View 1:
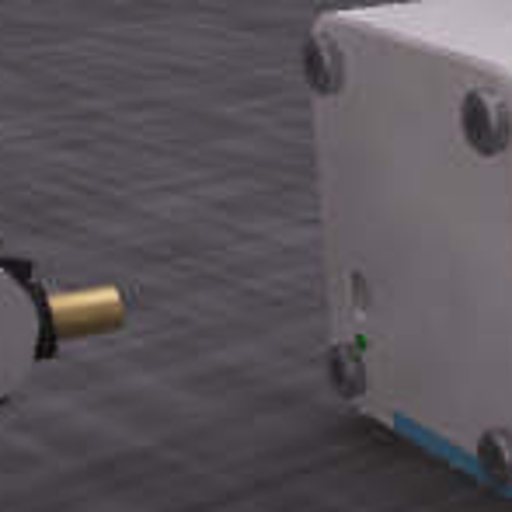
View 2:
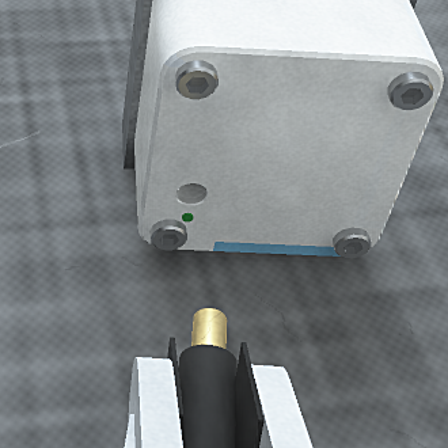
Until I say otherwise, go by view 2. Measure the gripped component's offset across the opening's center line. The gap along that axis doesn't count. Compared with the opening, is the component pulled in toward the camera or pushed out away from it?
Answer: Pulled in
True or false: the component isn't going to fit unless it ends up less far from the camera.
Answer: False
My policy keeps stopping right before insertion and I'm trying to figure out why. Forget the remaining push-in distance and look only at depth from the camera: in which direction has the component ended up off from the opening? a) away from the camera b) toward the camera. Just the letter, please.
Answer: b
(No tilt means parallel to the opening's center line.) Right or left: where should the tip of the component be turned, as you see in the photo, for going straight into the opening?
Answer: left
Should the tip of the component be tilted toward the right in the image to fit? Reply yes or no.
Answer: no
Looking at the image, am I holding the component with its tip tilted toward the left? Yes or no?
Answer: No
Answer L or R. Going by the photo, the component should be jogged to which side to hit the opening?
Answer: L
